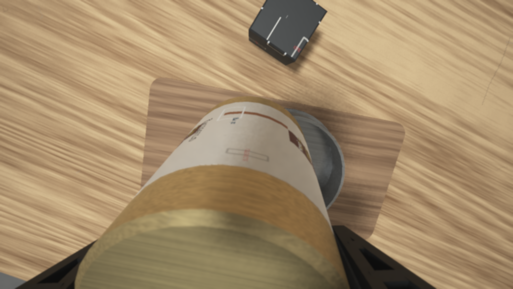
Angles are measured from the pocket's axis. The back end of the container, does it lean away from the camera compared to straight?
Yes

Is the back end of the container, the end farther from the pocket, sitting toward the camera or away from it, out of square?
Away from it

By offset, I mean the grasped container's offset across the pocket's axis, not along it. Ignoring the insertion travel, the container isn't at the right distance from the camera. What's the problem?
It's too close to the camera.

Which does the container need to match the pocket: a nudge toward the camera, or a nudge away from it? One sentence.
It needs a nudge away from the camera.

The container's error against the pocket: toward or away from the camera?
Toward

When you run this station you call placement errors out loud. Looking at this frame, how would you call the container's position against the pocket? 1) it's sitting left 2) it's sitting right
1

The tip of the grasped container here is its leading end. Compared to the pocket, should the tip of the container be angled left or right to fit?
Left.

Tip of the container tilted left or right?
Right
